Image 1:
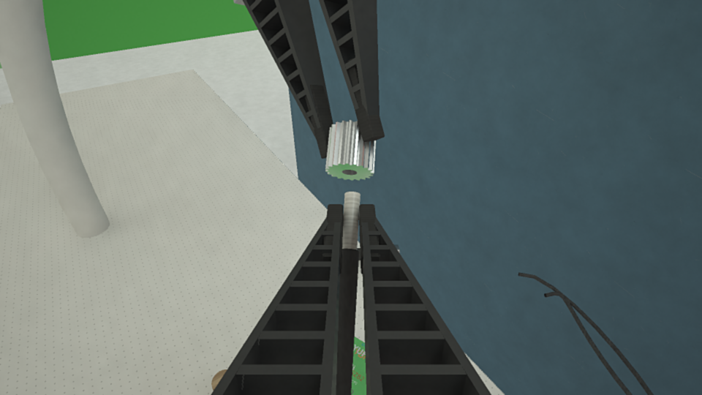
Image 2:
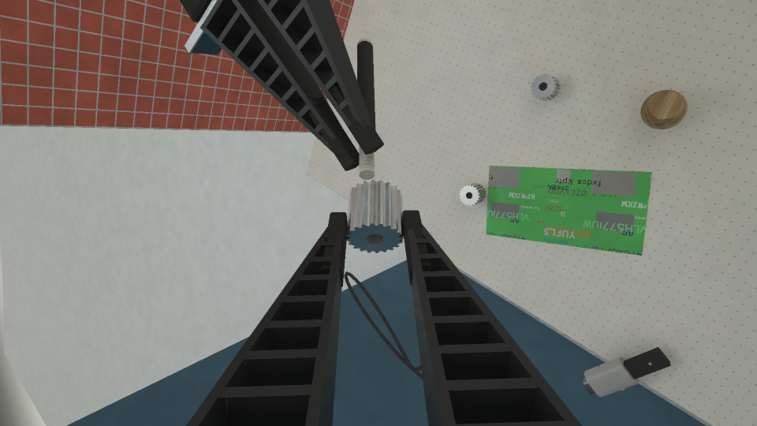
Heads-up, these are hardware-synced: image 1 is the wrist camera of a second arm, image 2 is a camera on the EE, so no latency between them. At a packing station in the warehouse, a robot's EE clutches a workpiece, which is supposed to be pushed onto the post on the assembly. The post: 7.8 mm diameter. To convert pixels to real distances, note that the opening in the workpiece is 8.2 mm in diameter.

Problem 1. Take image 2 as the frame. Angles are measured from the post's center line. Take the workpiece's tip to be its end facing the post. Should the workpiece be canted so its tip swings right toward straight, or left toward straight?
Left
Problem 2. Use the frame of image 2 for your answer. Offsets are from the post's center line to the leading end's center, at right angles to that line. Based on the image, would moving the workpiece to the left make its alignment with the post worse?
No
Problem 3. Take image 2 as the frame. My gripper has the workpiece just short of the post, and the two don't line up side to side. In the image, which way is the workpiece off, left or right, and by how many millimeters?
Right, 3.9 mm
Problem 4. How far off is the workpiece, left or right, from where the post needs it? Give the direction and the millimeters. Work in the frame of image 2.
3.9 mm right
